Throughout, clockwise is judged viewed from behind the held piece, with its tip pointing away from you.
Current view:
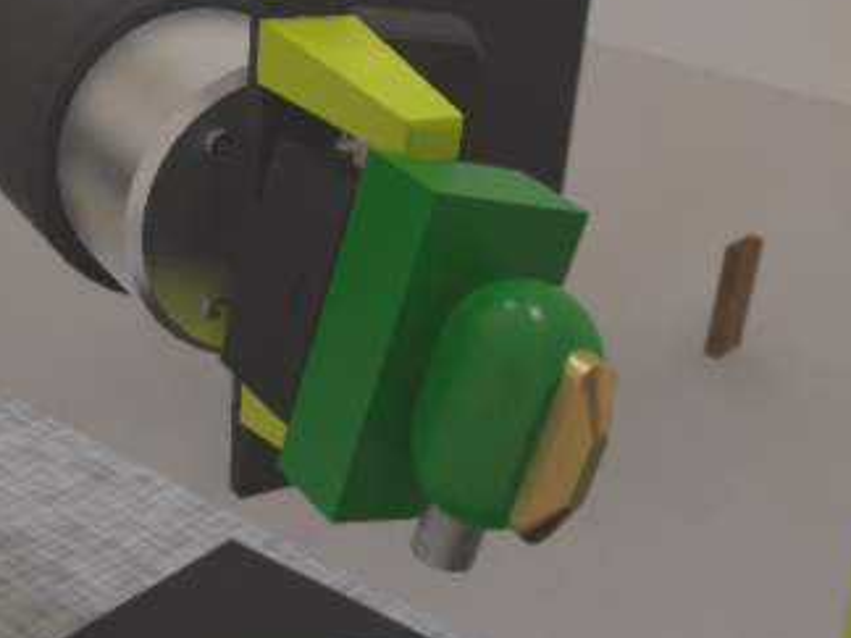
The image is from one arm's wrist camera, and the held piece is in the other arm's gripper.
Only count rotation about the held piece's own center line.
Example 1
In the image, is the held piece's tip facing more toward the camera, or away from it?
toward
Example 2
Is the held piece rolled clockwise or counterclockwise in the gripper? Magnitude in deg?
counterclockwise, 13°
